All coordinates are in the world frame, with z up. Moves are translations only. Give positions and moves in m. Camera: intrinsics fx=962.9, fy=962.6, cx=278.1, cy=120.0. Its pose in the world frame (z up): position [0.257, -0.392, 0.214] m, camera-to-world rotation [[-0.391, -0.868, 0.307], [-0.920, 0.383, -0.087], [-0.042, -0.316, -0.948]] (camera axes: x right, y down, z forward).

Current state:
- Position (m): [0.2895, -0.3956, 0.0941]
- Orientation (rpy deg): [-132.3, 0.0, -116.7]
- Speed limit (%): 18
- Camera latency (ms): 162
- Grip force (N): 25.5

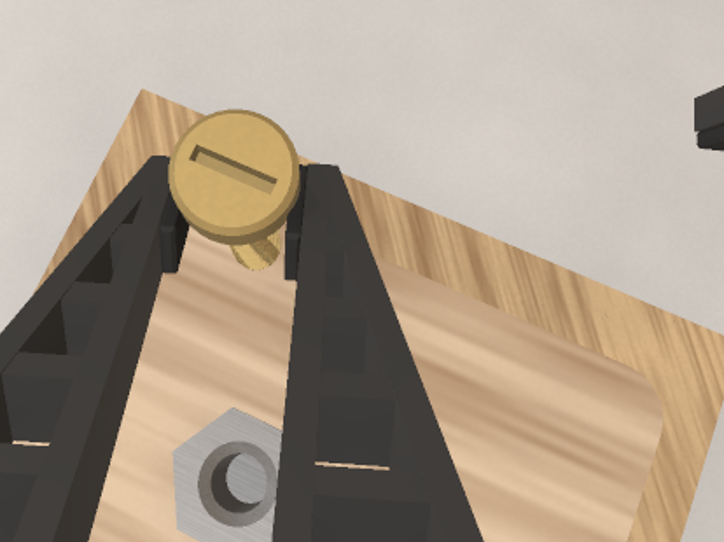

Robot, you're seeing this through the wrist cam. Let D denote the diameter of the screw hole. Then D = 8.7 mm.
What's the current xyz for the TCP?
[0.2895, -0.3956, 0.0941]

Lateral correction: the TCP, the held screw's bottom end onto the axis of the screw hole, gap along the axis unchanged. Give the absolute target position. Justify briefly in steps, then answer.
Now at [0.2895, -0.3956, 0.0941]
Move by [-0.0318, 0.0166, 0.0000]
x: 0.2895 - 0.0318 = 0.2577
y: -0.3956 + 0.0166 = -0.3790
z: 0.0941 + 0.0000 = 0.0941
Answer: [0.2577, -0.3790, 0.0941]
